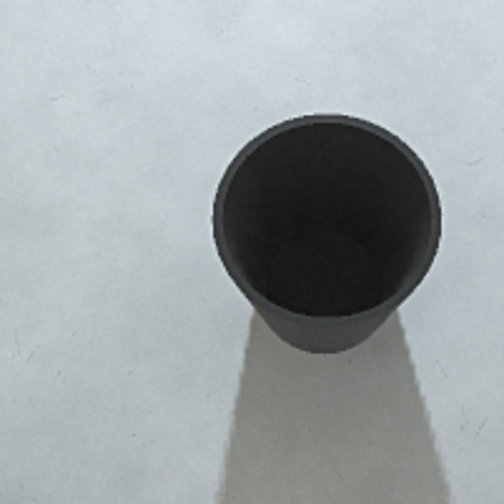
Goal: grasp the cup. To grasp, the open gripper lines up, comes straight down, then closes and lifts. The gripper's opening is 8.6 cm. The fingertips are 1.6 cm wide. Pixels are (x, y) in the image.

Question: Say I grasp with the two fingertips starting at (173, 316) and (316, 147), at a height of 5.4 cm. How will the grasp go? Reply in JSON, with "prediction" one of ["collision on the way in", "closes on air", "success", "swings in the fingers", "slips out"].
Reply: {"prediction": "collision on the way in"}
